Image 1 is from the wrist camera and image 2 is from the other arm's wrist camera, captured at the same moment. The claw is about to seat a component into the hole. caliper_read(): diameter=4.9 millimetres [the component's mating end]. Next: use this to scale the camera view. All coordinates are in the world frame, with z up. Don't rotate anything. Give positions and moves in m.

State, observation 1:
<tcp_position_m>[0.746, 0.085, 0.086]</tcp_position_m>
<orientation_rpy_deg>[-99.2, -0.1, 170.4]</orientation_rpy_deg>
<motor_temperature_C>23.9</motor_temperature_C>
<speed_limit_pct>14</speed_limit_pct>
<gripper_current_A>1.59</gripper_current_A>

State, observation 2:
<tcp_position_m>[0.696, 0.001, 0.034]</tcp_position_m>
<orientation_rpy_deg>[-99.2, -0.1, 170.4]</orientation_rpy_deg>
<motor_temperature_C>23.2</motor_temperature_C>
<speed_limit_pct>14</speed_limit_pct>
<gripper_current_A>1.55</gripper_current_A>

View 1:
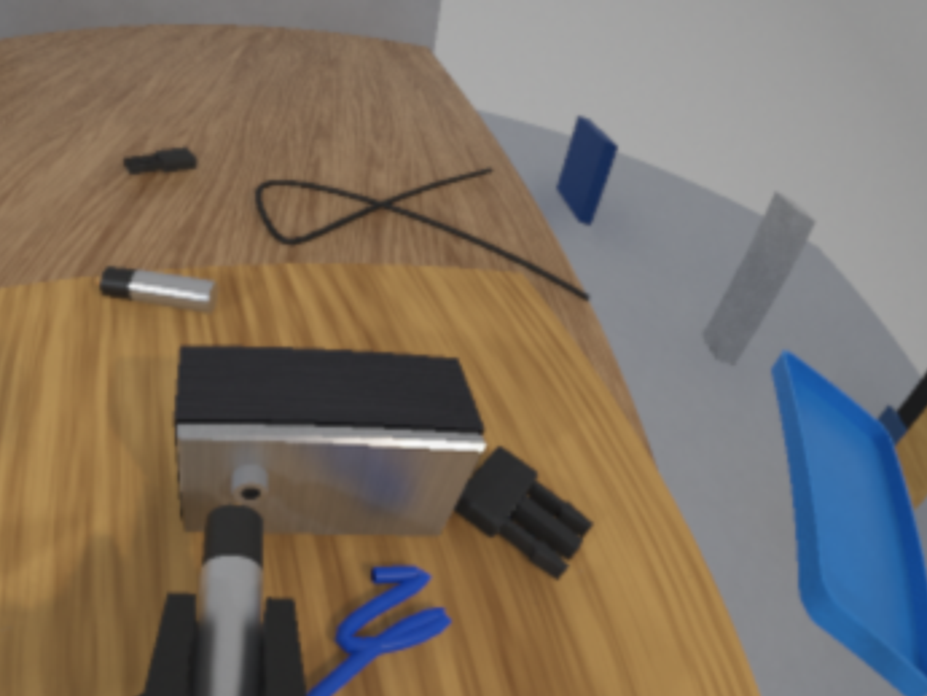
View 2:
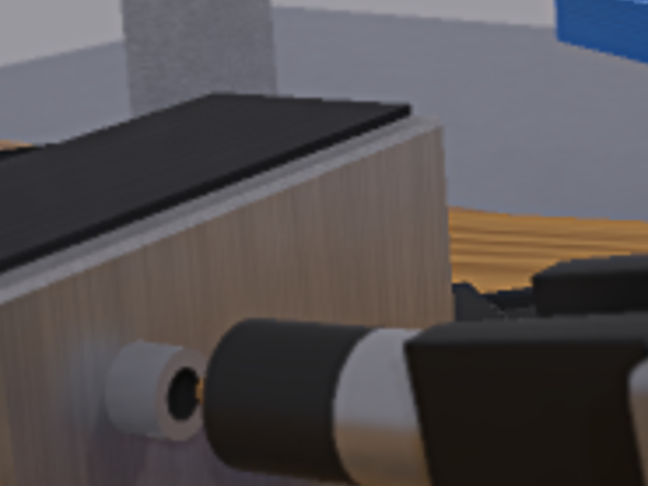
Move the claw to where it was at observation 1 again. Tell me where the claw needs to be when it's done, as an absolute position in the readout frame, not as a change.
[0.746, 0.085, 0.086]

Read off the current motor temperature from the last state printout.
23.2 C
